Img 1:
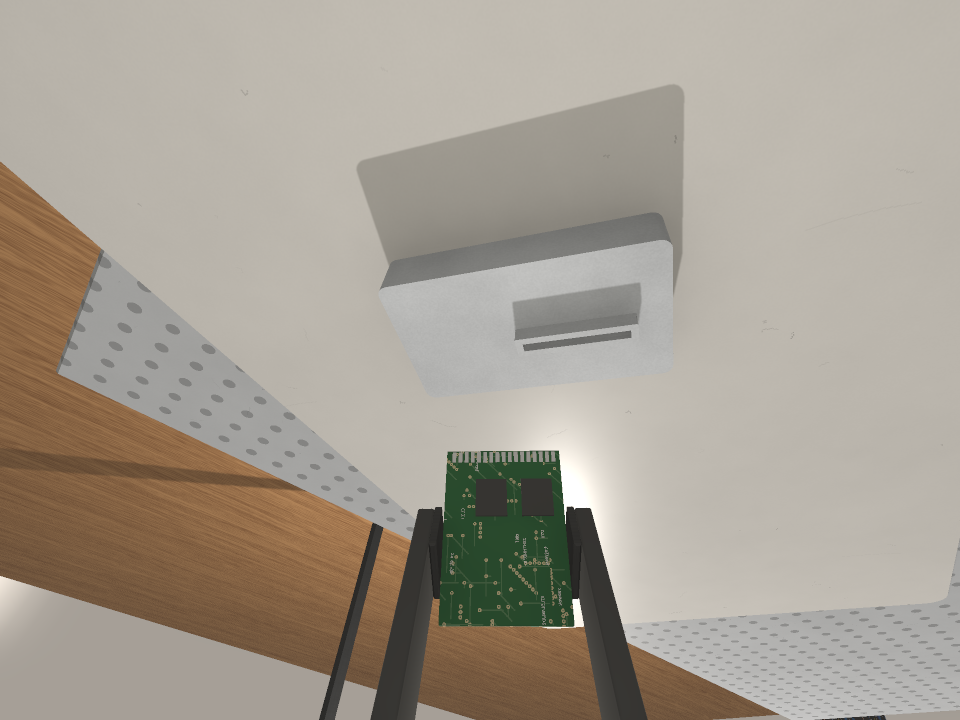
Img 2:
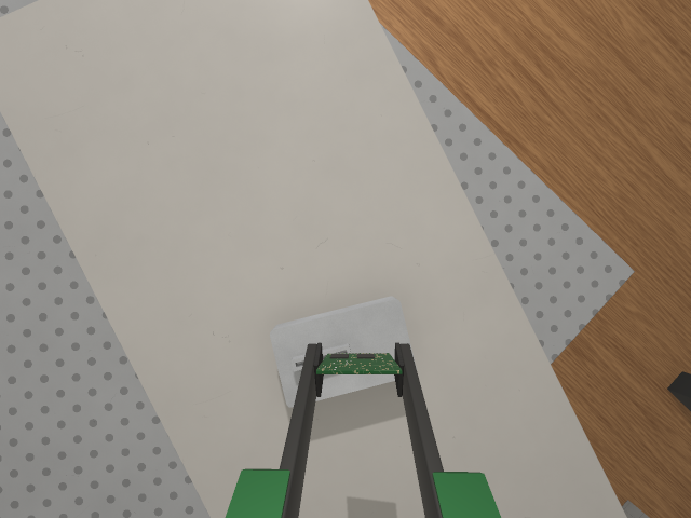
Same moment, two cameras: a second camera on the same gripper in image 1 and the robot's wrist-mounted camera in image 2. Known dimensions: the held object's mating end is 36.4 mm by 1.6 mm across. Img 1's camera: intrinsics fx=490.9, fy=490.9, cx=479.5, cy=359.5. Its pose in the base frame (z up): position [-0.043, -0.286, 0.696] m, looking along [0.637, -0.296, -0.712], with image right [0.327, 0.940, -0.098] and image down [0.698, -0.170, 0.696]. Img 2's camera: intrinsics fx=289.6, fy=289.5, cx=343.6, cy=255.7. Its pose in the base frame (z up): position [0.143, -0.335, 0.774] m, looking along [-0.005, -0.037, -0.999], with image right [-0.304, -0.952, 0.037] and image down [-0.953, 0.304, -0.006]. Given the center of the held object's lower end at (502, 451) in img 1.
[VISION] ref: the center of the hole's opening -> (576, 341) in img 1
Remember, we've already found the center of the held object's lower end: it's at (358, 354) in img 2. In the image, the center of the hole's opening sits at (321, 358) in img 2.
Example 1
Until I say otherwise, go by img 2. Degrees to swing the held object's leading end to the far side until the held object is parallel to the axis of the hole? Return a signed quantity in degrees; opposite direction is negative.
-10
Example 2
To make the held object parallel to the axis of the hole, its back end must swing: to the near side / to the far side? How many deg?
far side, 10°
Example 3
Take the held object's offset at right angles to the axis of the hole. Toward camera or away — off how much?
14.4 mm toward the camera.
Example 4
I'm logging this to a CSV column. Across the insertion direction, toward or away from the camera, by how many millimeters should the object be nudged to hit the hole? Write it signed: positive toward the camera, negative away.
-14.4
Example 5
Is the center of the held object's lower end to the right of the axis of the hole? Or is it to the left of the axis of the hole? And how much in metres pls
right, 0.0243 m
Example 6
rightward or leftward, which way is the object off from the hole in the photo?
rightward
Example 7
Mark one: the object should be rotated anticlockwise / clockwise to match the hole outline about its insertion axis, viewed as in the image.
anticlockwise
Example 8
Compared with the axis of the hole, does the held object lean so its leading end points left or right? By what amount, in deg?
right, 4°
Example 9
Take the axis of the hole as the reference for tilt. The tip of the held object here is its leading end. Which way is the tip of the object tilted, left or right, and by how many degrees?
Right, 4 degrees
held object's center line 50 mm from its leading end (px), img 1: (506, 623)
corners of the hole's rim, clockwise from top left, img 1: (522, 344), (631, 330), (631, 337), (524, 351)
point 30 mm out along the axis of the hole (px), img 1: (579, 405)
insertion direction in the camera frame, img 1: [0.10, -0.70, 0.71]
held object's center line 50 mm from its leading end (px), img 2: (358, 372)
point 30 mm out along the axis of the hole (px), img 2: (319, 375)
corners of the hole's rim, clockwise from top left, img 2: (295, 362), (346, 349), (347, 354), (296, 367)
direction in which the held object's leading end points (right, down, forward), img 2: [0.05, 0.18, 0.98]
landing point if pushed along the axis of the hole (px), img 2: (353, 336)
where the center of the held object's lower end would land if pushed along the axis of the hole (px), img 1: (509, 368)
